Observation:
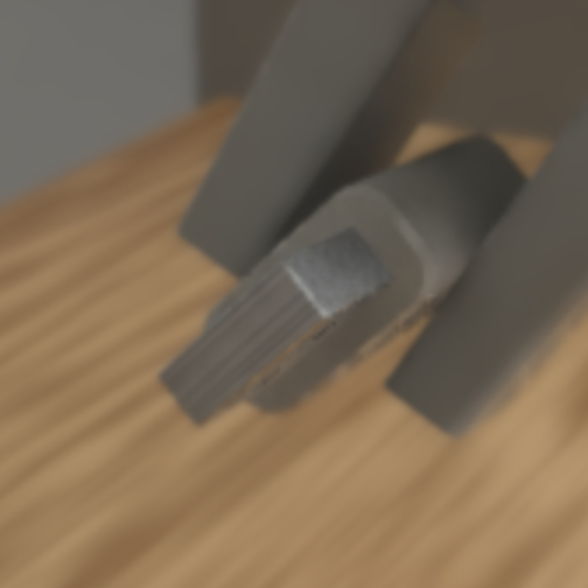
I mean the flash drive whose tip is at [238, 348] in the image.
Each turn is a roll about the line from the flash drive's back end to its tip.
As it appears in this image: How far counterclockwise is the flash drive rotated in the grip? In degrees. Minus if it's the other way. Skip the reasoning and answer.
-16
